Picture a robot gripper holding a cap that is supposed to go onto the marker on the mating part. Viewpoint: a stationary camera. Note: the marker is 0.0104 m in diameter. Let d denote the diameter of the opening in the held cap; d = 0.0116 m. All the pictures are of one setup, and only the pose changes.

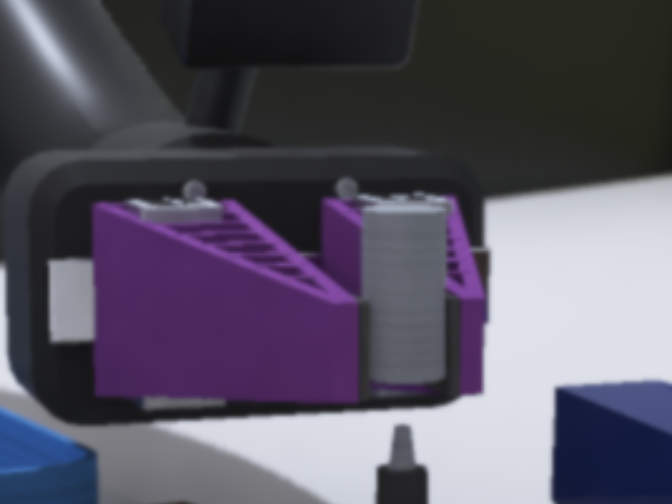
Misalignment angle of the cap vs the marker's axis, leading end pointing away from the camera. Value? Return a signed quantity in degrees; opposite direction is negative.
0
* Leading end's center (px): x=403, y=377
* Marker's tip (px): x=402, y=425
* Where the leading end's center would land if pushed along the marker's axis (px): x=402, y=425
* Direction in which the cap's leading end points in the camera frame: [-0.01, 0.99, 0.17]

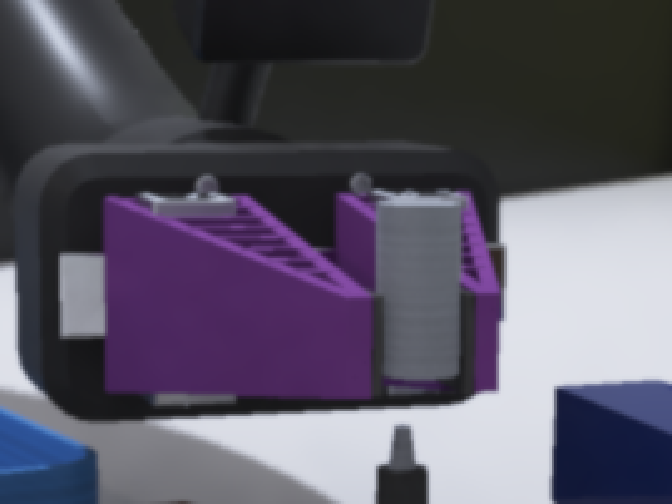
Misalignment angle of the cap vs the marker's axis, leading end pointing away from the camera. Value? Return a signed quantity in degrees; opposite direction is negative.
0
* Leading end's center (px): x=417, y=373
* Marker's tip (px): x=402, y=425
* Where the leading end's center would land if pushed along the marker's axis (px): x=416, y=431
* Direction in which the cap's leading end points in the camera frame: [-0.01, 0.99, 0.17]

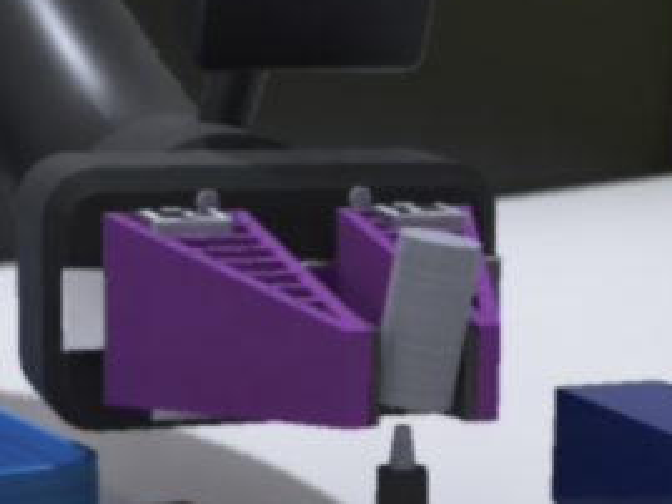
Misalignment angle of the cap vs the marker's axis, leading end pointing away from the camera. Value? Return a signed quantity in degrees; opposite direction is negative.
+3
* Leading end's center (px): x=409, y=401
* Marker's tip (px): x=402, y=425
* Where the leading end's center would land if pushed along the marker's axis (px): x=409, y=424
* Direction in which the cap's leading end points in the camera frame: [-0.18, 0.96, 0.22]

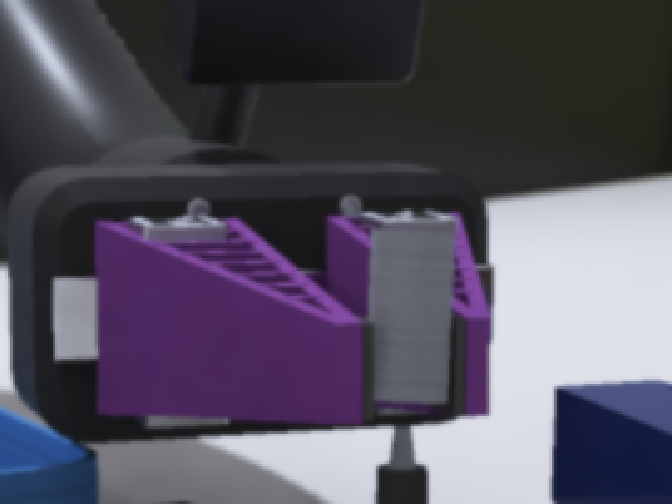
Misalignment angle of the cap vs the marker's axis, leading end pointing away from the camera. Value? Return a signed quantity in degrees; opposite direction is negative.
-7
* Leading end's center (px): x=405, y=400
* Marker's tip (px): x=402, y=425
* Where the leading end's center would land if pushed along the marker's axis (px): x=405, y=427
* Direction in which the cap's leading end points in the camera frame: [-0.04, 1.00, 0.05]

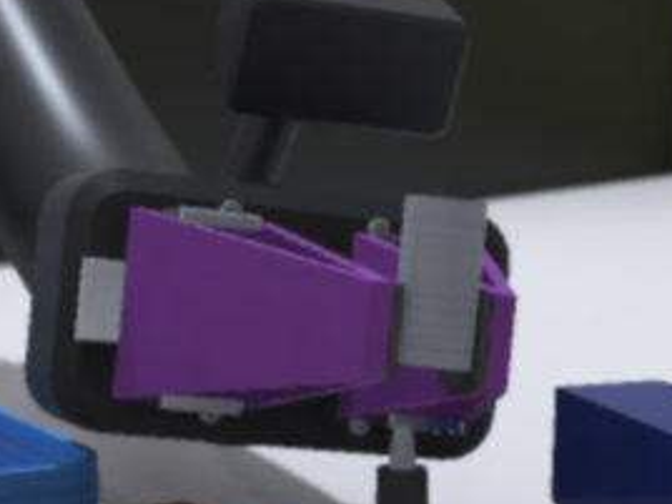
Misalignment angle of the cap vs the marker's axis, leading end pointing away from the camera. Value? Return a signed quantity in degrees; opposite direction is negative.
-8
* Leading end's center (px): x=429, y=366
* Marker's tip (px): x=402, y=425
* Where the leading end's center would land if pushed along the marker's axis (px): x=429, y=422
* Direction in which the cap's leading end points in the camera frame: [-0.10, 0.99, 0.04]

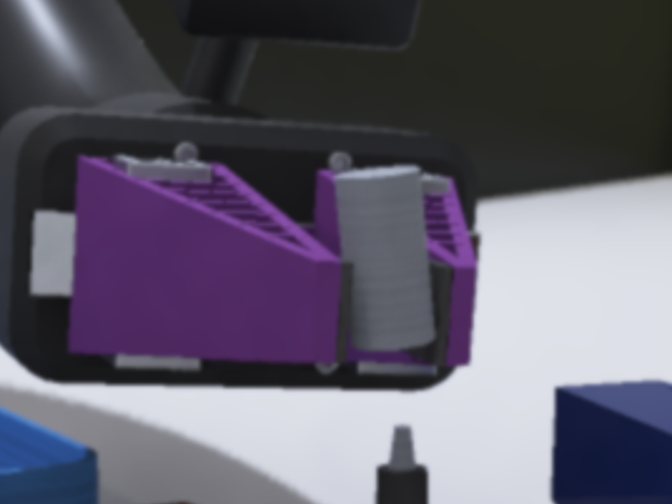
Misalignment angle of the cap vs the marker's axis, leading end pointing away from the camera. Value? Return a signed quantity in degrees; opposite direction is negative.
+2
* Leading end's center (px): x=393, y=342
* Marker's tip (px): x=402, y=425
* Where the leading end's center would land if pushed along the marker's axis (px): x=392, y=430
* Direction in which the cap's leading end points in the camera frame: [0.09, 0.98, 0.20]

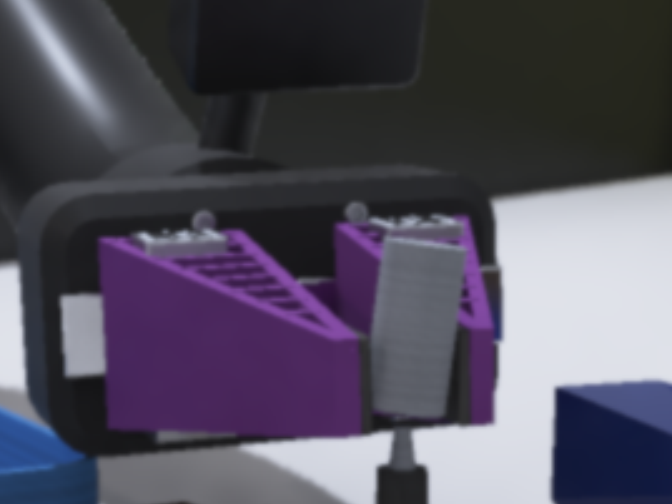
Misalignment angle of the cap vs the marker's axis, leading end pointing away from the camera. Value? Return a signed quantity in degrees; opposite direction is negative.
-3
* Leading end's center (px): x=403, y=410
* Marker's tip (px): x=402, y=425
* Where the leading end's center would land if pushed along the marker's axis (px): x=403, y=426
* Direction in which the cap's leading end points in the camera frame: [-0.13, 0.98, 0.12]

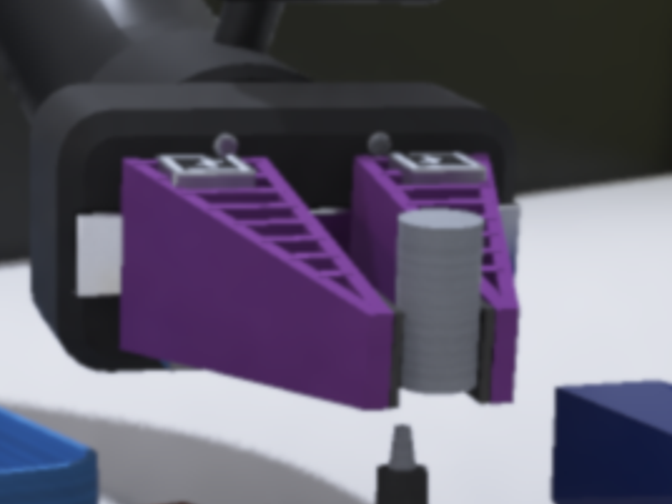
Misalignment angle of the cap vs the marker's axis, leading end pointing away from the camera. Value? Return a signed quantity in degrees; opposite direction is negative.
+8
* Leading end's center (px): x=434, y=383
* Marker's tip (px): x=402, y=425
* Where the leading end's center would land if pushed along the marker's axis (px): x=434, y=425
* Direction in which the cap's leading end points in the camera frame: [-0.03, 0.95, 0.30]
